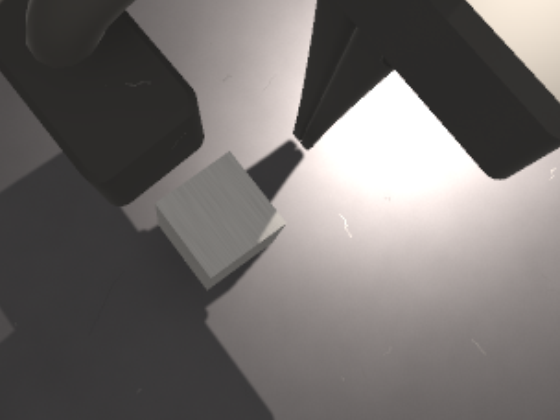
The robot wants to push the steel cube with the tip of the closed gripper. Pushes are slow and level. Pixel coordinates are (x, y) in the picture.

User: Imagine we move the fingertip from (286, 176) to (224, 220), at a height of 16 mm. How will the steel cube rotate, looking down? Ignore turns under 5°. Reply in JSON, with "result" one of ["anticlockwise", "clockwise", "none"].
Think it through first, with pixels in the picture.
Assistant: In the picture, it goes mostly left.
The center of mass is at (217, 223).
The push's line passes through the center of mass.
Pushing left, through the center of mass, slides it with almost no turn.
Answer: {"result": "none"}
